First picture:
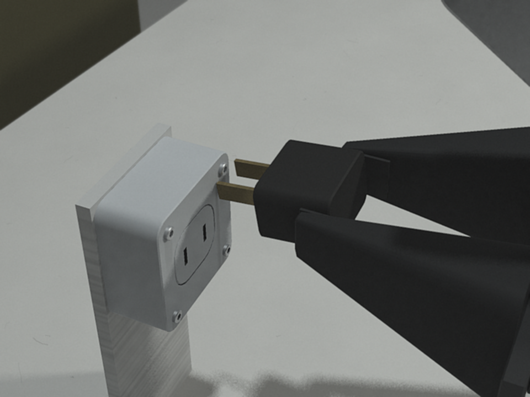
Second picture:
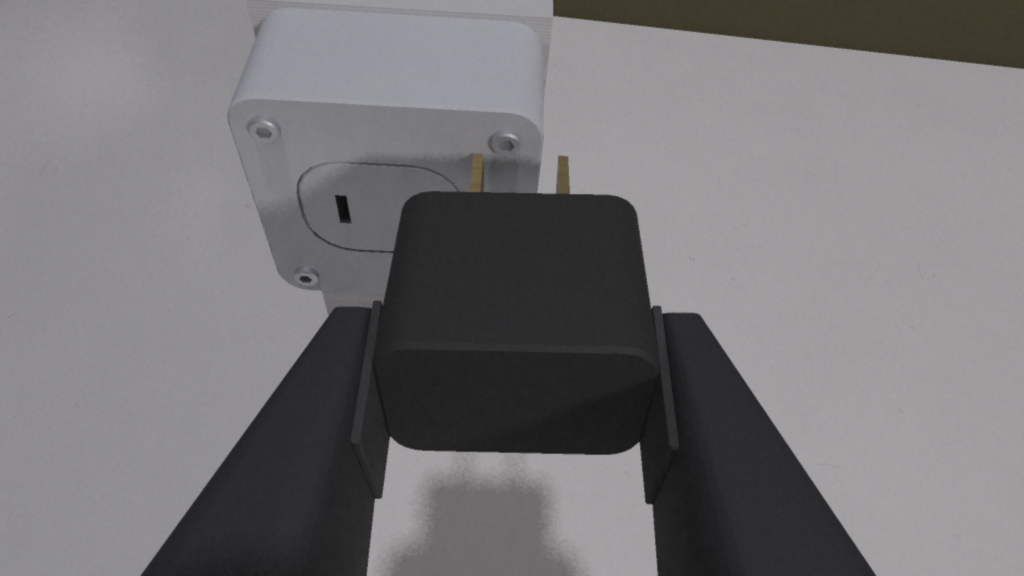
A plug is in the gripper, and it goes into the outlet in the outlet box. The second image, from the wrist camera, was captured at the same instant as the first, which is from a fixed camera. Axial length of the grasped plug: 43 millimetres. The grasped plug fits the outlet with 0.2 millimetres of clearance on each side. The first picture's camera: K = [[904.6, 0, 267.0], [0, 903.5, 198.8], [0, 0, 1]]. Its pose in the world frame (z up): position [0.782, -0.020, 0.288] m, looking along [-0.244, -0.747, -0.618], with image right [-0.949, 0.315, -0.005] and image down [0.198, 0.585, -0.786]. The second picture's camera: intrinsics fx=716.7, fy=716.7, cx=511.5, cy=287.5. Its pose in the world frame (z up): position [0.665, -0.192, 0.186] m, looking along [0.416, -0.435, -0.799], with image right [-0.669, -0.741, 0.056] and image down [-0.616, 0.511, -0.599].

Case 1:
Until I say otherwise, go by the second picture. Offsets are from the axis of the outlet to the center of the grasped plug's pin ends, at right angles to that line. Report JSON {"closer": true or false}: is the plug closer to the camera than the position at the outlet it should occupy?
{"closer": true}
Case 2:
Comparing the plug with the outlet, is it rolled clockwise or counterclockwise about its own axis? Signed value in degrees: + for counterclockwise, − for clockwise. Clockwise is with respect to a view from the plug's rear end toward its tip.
2.9
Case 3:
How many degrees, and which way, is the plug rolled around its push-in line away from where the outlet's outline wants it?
2.9° counterclockwise.
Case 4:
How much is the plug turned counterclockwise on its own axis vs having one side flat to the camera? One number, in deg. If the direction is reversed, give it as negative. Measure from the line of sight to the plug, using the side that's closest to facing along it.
0.2
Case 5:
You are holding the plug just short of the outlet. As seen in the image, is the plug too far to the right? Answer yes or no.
Yes
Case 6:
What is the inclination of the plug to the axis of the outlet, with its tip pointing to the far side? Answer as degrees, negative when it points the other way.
6.4
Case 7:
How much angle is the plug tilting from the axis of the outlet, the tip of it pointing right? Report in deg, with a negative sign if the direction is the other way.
1.1
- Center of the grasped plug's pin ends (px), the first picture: (226, 178)
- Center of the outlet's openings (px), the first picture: (195, 244)
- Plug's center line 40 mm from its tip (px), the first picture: (340, 199)
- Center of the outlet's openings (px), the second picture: (382, 211)
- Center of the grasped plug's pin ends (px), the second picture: (520, 170)
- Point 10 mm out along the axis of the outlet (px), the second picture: (373, 258)
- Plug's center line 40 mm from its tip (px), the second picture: (515, 384)
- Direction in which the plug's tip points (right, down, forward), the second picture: [0.02, -0.73, 0.69]
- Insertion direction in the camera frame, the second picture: [0.02, -0.80, 0.60]
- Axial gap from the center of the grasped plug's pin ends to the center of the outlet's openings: 0.5 mm
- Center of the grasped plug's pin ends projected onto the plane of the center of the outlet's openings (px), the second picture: (520, 168)
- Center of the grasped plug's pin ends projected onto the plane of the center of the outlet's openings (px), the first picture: (225, 177)
